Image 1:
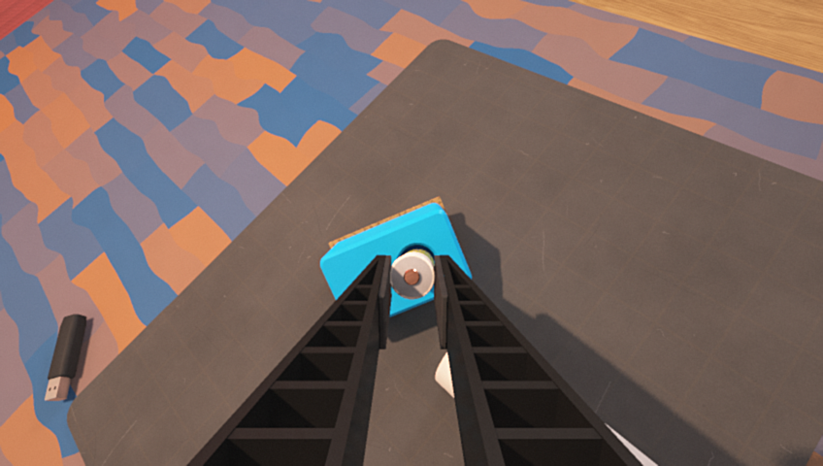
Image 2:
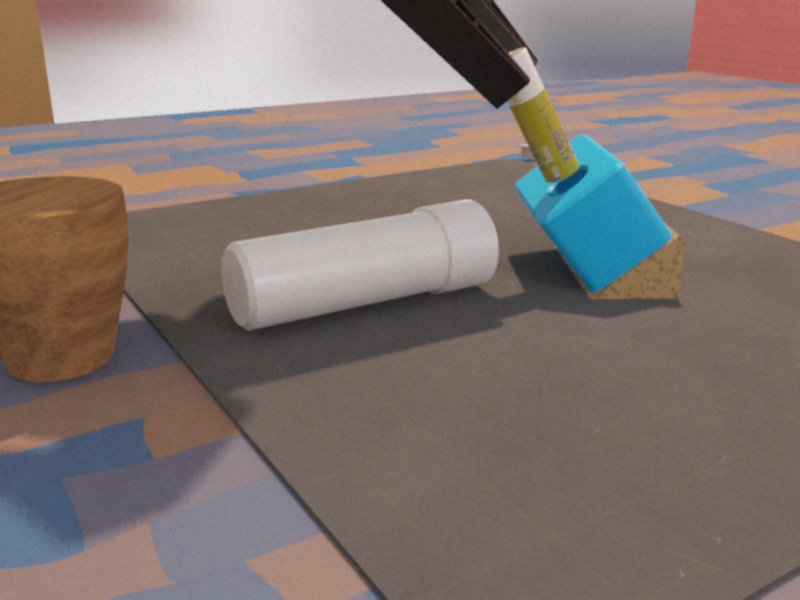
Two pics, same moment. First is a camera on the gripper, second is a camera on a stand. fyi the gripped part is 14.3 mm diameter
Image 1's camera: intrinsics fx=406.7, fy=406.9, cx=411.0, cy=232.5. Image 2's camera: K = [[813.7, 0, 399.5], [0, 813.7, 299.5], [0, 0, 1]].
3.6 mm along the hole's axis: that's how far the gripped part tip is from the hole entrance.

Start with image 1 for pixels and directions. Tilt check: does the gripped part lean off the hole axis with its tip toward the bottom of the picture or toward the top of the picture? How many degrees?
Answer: down, 9 deg
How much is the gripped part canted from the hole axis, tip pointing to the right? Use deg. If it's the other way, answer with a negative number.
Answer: 3
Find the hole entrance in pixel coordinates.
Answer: (417, 263)
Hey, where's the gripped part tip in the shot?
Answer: (417, 265)
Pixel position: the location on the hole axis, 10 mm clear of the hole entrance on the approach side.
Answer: (417, 269)
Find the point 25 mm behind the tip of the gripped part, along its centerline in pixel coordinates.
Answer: (415, 270)
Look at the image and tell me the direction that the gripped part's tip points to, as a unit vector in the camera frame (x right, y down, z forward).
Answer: [0.05, 0.01, 1.00]
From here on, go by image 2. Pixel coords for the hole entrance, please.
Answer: (567, 180)
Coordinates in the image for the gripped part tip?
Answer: (562, 173)
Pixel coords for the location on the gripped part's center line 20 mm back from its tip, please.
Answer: (541, 128)
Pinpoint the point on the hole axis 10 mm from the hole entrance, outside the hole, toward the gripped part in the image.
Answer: (553, 161)
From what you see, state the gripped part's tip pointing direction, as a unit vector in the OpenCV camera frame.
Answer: [0.47, 0.80, 0.36]
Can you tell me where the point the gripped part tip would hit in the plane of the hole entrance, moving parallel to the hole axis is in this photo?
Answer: (567, 180)
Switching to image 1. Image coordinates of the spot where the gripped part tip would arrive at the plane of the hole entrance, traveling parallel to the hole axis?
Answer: (417, 263)
